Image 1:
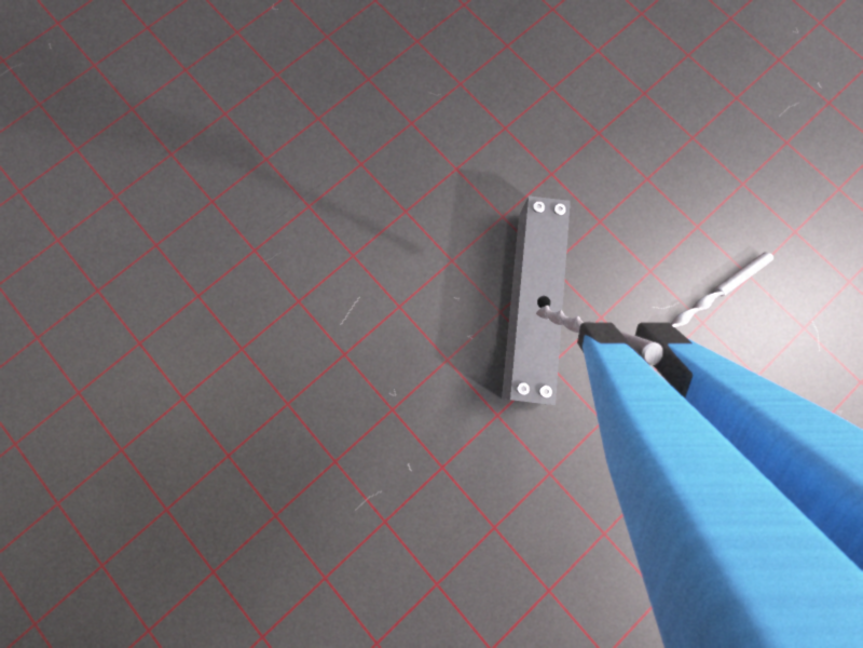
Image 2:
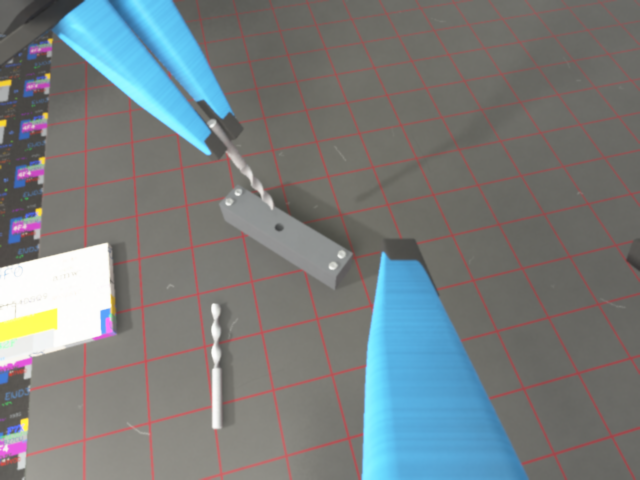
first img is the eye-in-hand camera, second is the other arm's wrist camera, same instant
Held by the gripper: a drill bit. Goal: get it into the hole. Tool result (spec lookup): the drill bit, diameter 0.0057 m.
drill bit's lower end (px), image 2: (272, 206)
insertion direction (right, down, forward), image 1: [0.00, 0.16, 0.99]
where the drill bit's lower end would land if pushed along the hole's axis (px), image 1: (534, 316)
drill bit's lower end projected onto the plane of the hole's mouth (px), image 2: (274, 217)
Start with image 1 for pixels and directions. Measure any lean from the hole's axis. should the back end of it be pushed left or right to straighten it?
left
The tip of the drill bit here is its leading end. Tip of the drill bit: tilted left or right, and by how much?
Left by 6°
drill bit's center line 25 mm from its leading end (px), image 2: (255, 183)
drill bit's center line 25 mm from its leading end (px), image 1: (566, 320)
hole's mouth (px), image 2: (279, 227)
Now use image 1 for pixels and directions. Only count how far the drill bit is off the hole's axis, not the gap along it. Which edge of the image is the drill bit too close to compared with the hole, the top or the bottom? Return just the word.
bottom
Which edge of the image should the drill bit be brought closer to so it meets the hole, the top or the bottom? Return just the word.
top
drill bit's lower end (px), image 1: (542, 310)
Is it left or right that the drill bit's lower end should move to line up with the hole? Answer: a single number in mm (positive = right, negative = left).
5
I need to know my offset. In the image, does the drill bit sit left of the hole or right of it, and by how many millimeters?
Left of it, 5 mm
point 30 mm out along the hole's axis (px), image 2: (275, 202)
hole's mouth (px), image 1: (543, 302)
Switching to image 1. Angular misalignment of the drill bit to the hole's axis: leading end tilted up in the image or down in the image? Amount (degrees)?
19° up
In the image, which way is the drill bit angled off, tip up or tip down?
Tip up
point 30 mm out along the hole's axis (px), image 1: (564, 286)
